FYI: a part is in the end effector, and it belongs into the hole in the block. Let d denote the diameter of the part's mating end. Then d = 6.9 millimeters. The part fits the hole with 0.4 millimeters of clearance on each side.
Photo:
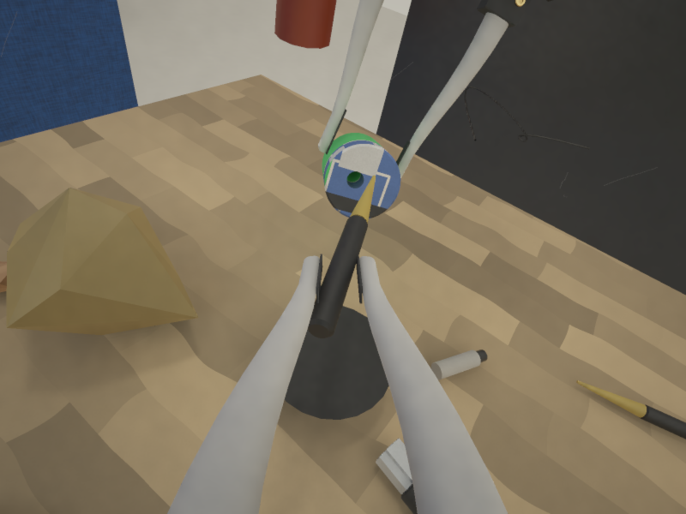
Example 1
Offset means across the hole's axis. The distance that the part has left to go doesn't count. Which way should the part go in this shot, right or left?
It should go left.
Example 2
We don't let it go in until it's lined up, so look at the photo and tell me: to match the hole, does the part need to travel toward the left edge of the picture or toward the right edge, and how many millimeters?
Toward the left edge, 6 mm
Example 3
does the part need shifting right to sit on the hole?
no
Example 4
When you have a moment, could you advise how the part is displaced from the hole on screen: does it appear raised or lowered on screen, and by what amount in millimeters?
Raised, 5 mm
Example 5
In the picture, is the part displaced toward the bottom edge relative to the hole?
No
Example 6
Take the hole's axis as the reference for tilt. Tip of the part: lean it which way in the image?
Left
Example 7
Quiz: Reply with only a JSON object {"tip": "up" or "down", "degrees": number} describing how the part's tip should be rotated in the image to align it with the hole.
{"tip": "down", "degrees": 16}
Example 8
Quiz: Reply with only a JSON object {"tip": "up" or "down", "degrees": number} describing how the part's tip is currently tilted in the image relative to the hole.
{"tip": "up", "degrees": 16}
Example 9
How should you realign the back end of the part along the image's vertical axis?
Tilt it up
